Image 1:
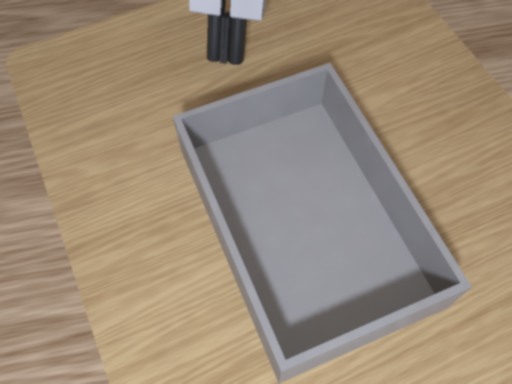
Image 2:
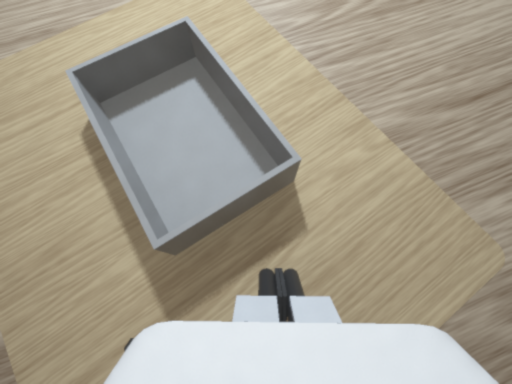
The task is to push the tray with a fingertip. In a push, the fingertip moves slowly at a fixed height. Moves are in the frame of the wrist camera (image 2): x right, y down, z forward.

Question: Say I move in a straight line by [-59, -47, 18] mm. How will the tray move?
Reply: It slides, and turns clockwise by about 10° (seen from above).

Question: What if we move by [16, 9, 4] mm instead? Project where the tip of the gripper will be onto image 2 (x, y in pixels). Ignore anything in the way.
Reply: [301, 290]

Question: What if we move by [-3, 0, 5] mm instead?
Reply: [273, 276]
